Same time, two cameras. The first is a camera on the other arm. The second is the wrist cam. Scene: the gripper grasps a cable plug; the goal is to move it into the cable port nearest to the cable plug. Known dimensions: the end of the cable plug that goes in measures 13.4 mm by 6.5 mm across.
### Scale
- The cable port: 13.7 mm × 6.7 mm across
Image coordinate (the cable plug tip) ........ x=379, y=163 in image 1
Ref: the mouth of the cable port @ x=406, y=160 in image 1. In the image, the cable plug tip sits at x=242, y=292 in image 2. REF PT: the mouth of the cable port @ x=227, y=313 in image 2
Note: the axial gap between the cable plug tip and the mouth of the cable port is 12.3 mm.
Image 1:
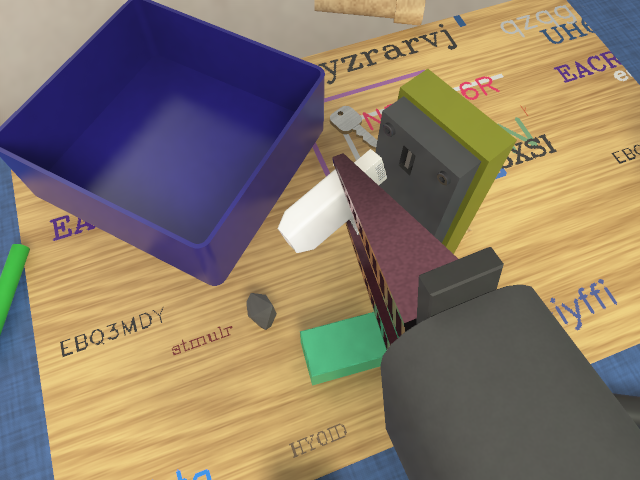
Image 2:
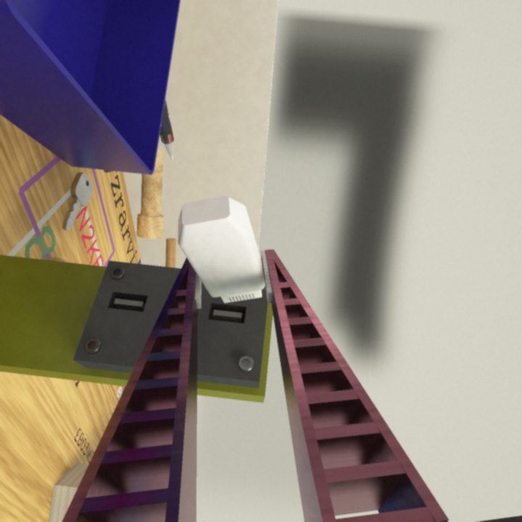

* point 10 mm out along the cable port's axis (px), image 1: x=388, y=174
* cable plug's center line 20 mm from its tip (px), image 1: x=340, y=196
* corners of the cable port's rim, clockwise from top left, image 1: x=403, y=145, x=415, y=155, x=409, y=175, x=398, y=165
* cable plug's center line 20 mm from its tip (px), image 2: x=229, y=263
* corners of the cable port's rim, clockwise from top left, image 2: x=211, y=302, x=246, y=306, x=244, y=323, x=207, y=319
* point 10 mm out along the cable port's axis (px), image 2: x=226, y=302
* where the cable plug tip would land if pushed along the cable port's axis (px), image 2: x=242, y=305
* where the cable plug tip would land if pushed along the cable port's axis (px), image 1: x=402, y=146
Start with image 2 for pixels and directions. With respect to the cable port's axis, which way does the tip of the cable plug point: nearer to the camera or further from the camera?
nearer
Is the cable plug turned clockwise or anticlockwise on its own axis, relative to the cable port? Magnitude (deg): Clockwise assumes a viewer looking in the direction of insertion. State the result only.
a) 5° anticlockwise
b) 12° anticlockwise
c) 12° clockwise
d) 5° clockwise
b
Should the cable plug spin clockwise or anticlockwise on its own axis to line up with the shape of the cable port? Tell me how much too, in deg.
12° clockwise
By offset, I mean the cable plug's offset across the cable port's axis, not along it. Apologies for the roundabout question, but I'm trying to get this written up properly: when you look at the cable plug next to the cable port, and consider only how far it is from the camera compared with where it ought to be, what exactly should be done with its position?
Move it closer to the camera
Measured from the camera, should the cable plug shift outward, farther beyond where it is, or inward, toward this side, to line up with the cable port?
Inward
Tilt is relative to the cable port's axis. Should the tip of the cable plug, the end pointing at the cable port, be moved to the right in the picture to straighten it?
No
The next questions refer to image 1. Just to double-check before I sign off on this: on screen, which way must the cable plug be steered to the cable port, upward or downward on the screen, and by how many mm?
Downward, 5.5 mm
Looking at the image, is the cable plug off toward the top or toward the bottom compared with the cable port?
It's off toward the top of the image.
